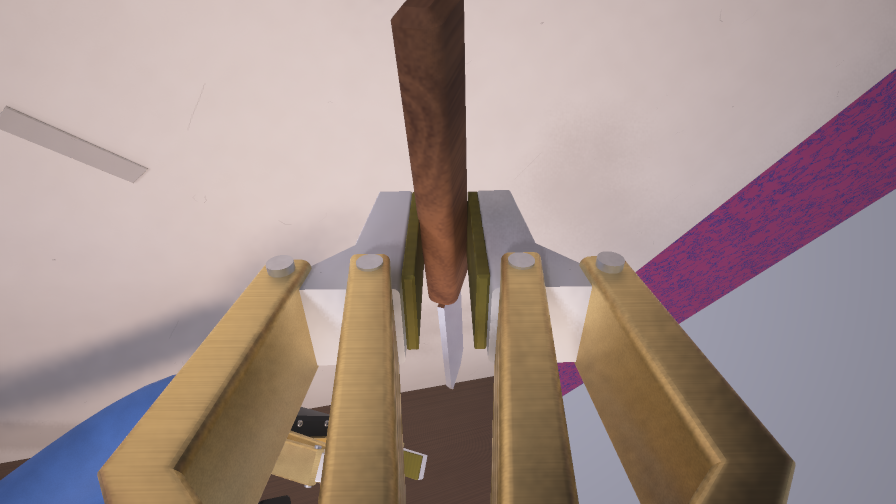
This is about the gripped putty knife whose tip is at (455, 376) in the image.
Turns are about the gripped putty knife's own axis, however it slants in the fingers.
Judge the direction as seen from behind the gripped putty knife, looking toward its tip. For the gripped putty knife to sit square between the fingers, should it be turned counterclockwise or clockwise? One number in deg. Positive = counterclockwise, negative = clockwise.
17.6
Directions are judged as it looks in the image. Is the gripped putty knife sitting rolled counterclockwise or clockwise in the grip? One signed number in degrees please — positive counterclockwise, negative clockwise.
-17.6
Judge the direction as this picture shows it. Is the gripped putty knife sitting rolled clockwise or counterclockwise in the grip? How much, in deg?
17.6 degrees clockwise
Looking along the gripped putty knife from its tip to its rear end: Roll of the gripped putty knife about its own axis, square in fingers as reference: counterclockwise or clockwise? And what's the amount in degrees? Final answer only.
17.6 degrees counterclockwise
